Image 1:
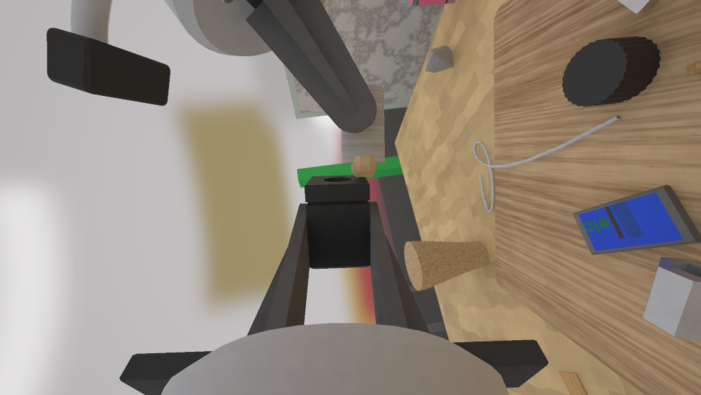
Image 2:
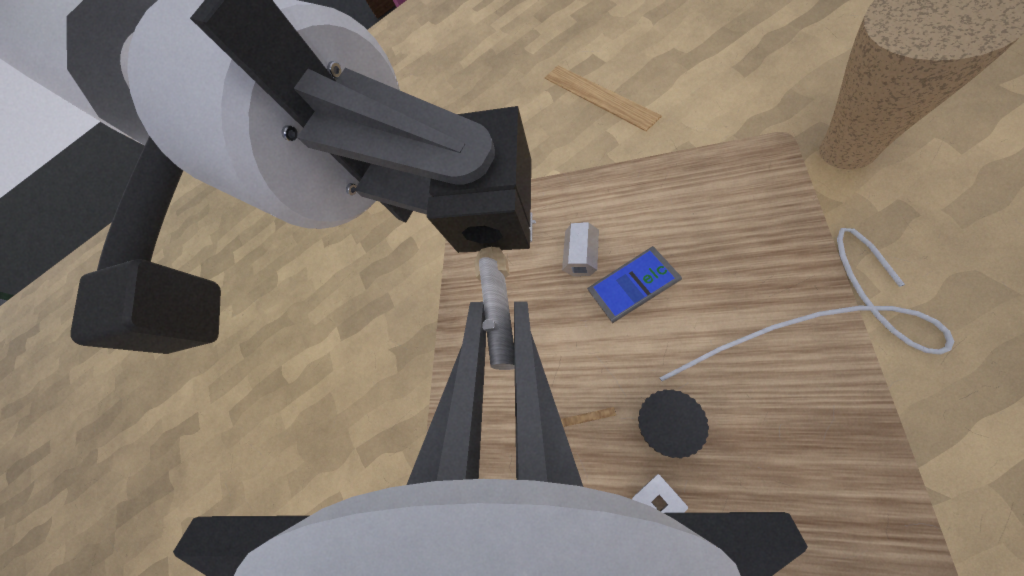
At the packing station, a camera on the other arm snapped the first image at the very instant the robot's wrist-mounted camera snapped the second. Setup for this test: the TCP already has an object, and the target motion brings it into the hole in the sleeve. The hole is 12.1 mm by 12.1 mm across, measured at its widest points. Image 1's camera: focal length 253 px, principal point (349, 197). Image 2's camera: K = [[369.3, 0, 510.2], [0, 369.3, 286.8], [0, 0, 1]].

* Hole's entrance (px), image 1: (337, 179)
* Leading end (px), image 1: (363, 177)
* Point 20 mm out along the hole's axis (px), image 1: (335, 133)
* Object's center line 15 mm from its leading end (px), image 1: (363, 143)
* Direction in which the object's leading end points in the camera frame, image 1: [0.02, 1.00, 0.06]
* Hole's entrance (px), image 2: (482, 235)
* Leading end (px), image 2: (490, 251)
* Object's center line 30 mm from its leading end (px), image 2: (500, 337)
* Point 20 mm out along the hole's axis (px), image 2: (478, 296)
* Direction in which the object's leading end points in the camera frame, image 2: [-0.13, -0.94, 0.32]
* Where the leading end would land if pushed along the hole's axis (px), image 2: (490, 249)
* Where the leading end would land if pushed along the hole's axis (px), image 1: (363, 178)
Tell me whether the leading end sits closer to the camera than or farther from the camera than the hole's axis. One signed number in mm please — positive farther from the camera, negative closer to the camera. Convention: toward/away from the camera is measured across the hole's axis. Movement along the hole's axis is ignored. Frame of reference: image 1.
0
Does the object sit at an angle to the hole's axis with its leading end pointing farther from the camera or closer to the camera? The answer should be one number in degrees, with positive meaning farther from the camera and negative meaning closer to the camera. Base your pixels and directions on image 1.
-9
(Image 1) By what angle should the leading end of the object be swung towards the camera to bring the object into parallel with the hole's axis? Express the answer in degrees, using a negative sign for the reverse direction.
-9
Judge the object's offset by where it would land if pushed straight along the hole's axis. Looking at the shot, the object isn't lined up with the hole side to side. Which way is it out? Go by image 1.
Right
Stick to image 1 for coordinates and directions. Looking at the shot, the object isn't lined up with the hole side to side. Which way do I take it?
Left
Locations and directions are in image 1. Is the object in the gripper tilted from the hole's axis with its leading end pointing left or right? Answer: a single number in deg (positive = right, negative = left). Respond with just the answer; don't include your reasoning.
0
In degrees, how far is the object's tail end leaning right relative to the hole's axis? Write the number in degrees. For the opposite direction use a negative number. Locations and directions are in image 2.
9
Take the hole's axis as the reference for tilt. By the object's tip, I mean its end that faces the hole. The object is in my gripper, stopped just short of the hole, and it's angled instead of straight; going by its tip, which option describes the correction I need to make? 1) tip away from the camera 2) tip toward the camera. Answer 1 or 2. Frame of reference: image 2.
2
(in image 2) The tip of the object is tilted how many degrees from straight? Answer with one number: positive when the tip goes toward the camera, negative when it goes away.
-2°
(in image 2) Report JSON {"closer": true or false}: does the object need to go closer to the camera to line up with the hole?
{"closer": true}
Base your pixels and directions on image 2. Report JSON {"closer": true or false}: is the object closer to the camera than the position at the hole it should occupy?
{"closer": false}
